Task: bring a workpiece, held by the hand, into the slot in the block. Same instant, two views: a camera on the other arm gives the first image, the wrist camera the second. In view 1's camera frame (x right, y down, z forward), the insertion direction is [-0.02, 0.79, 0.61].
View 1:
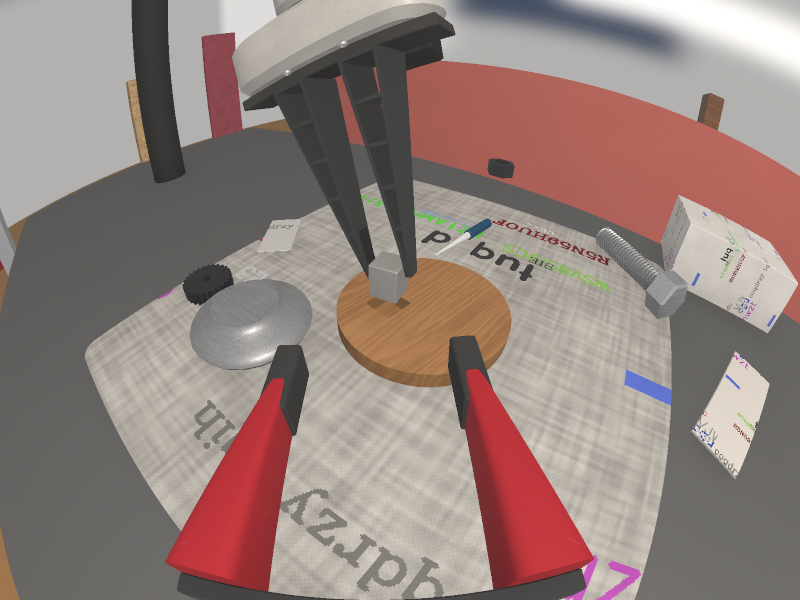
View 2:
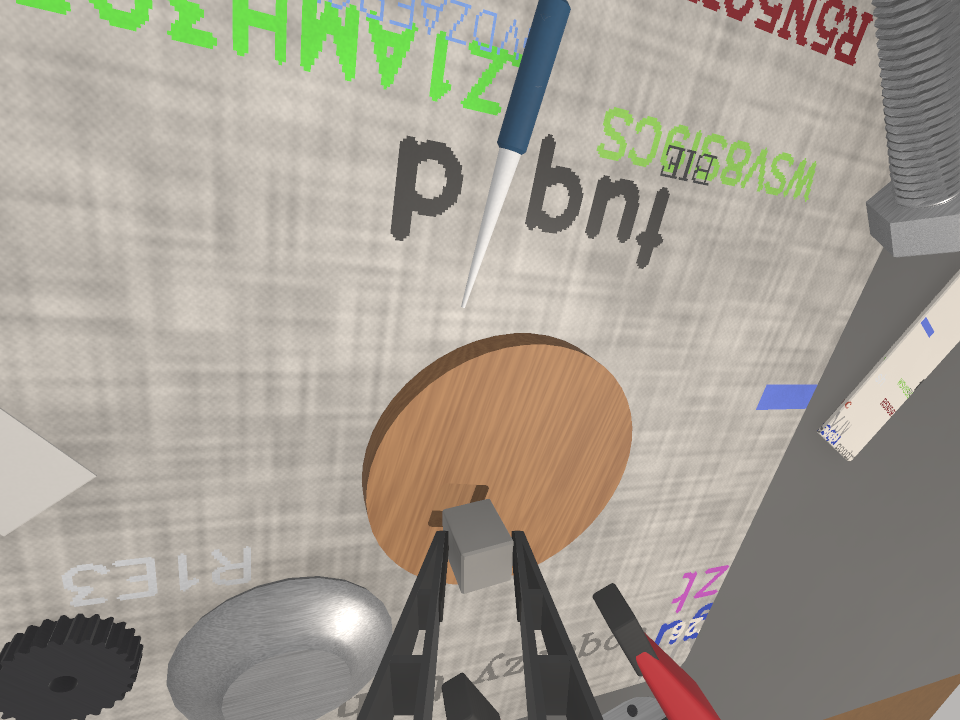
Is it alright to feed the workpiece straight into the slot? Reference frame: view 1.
Not yet. Turn the workpiece 18.2° clockwise, as seen from its rear end. Then slide it straight in.
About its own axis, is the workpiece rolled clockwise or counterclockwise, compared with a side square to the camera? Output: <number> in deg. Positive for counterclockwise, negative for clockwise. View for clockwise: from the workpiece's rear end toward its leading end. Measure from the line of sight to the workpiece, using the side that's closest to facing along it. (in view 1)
-25.3
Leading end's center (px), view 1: (388, 292)
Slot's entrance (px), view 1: (388, 303)
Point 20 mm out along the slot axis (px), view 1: (389, 274)
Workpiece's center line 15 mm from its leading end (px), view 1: (389, 269)
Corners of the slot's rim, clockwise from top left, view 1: (365, 303), (388, 289), (411, 303), (388, 318)
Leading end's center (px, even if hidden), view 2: (466, 521)
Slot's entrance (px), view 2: (458, 505)
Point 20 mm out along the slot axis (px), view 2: (478, 548)
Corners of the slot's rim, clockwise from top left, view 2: (441, 482), (490, 485), (474, 527), (426, 526)
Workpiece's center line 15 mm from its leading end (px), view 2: (481, 555)
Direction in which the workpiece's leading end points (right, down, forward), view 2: [-0.34, -0.41, 0.85]
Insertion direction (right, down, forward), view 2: [-0.34, -0.41, 0.85]
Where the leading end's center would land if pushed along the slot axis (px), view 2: (458, 506)
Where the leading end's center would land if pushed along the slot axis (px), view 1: (388, 303)
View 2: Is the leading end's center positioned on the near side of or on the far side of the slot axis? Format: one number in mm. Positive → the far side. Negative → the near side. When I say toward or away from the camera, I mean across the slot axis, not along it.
0.0
